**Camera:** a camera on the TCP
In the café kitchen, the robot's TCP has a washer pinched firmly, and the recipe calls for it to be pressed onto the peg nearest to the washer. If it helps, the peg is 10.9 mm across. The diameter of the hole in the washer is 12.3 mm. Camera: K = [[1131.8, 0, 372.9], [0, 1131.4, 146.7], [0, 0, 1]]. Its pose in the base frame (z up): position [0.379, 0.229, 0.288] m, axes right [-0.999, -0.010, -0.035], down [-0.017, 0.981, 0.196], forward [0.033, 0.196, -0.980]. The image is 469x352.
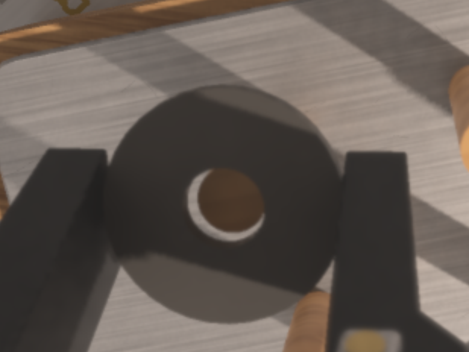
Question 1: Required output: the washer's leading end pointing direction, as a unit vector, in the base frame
[0.00, 0.00, -1.00]
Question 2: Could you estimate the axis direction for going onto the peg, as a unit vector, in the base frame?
[0.00, 0.00, -1.00]
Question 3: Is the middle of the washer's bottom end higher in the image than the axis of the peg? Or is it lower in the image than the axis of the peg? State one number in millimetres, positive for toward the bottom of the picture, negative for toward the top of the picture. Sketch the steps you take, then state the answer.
Leading end at (227, 202), peg at (231, 199)
Gap along the axis ≈ 3.7 mm
Pushed straight on, it lands at (231, 196)
Its miss has a component of 3.3 px toward the top of the picture
Scale that way ≈ 6.24 px/mm
Offset = 3.3 / 6.24 = 0.5 mm
Answer: -0.5
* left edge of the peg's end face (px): (197, 199)
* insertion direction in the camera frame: [0.04, -0.20, 0.98]
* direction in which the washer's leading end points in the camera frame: [0.04, -0.19, 0.98]
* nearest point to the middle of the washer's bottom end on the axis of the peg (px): (228, 205)
